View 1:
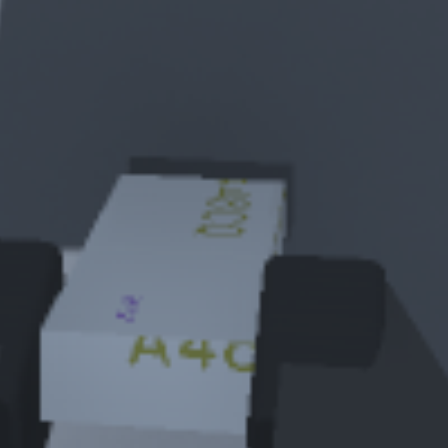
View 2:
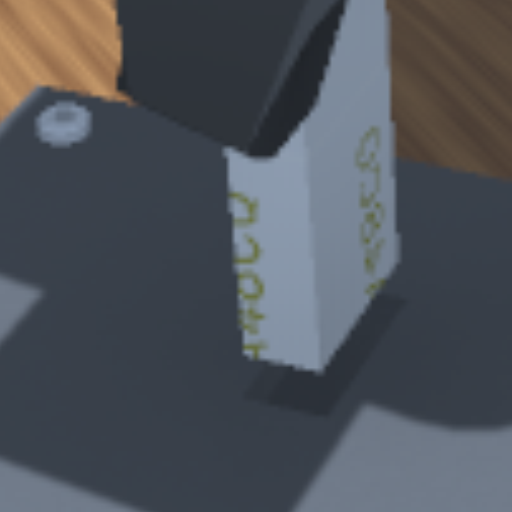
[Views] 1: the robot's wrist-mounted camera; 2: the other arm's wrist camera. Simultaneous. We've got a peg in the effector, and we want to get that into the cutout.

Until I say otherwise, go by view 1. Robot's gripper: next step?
It's lined up and straight, so push it straight in.
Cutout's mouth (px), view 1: (208, 198)
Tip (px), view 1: (201, 212)
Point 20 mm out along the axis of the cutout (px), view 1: (179, 288)
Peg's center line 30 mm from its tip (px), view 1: (150, 370)
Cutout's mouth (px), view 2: (326, 347)
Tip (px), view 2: (323, 307)
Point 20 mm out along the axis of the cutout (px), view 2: (310, 104)
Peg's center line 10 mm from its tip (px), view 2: (315, 186)
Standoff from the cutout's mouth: 4 mm
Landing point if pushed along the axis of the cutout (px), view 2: (325, 348)
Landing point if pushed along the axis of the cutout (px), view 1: (206, 198)
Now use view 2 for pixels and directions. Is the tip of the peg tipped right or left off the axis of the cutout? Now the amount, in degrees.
0 deg
